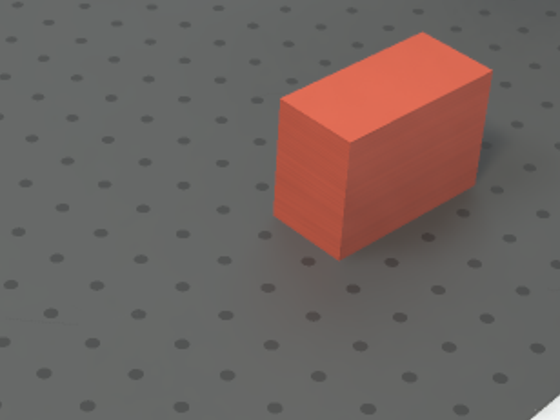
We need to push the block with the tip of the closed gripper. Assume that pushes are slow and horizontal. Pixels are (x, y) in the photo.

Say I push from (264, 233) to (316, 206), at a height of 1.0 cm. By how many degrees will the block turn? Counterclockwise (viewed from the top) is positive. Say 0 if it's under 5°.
0
